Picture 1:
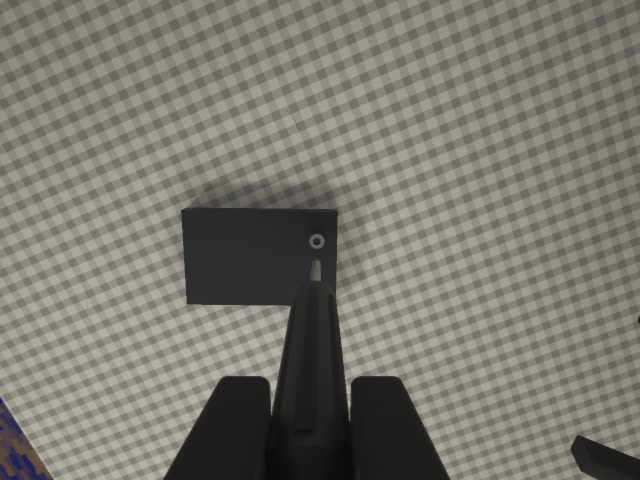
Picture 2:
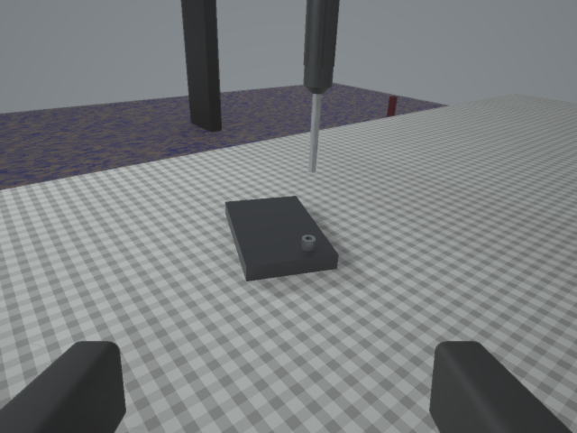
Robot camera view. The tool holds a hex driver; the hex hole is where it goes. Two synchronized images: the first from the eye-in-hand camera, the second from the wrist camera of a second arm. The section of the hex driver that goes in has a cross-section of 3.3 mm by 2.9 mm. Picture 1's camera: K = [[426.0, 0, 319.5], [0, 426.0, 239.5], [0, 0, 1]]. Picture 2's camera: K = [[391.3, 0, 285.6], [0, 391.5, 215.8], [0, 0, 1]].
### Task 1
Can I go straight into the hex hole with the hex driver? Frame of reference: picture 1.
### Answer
Yes. It's lined up and straight, so slide it straight in.
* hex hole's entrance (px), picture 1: [316, 241]
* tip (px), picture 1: [316, 263]
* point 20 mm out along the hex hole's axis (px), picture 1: [316, 253]
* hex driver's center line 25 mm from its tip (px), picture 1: [315, 287]
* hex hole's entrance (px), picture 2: [308, 238]
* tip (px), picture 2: [312, 171]
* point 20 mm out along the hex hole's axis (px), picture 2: [311, 199]
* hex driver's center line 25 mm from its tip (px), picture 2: [315, 112]
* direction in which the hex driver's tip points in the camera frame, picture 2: [-0.03, 0.89, 0.46]
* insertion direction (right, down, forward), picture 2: [-0.03, 0.89, 0.46]
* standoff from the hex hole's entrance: 32.8 mm
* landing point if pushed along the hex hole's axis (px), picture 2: [307, 238]
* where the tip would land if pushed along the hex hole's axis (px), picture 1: [316, 242]
